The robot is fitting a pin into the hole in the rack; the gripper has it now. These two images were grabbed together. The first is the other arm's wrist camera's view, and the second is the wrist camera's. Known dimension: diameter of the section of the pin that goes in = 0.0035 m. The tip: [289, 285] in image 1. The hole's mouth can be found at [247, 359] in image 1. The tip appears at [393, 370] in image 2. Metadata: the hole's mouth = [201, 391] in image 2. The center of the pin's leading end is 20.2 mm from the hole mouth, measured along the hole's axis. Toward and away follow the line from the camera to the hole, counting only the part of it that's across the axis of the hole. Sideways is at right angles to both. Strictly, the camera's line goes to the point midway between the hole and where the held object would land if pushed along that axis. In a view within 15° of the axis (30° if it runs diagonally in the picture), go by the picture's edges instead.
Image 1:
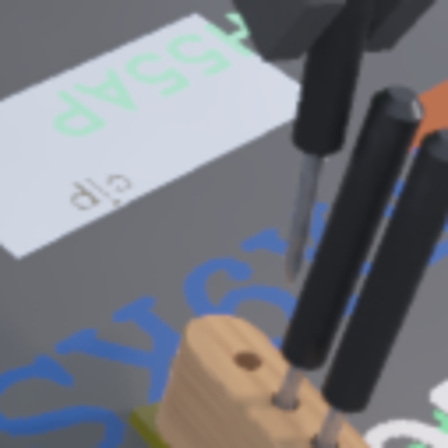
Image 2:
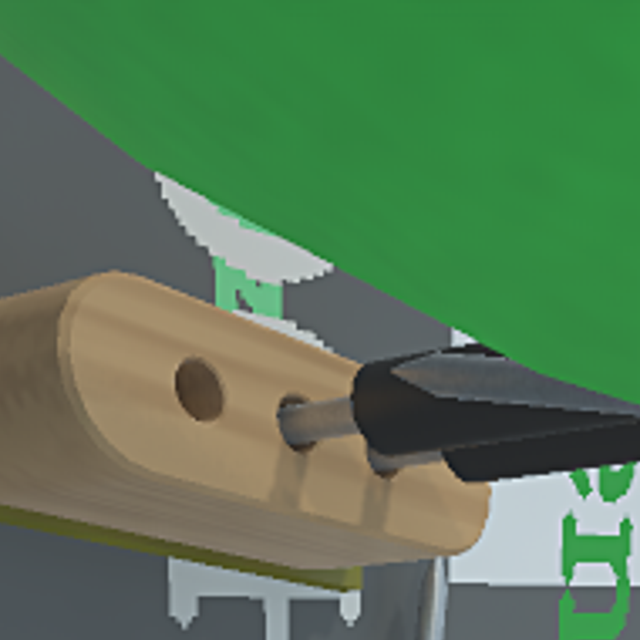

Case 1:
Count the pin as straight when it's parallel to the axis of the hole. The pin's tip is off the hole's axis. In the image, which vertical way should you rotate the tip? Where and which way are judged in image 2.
Down
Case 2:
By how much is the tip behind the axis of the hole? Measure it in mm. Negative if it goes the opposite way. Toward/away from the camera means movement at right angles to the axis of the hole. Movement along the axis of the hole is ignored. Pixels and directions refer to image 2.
3
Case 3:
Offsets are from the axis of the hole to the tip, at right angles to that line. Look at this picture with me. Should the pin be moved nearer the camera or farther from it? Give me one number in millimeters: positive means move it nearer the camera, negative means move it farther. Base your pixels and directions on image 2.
+3 mm
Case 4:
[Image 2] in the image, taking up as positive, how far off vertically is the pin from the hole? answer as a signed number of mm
-1 mm
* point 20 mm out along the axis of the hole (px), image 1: [277, 274]
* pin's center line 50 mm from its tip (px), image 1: [336, 44]
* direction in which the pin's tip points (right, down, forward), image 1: [-0.05, 0.62, 0.78]
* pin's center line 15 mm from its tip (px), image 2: [529, 382]
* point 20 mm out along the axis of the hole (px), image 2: [363, 360]
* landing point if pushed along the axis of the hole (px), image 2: [231, 400]
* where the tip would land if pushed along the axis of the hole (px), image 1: [258, 371]
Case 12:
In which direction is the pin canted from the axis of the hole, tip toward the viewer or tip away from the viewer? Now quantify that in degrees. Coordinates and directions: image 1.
away, 9°
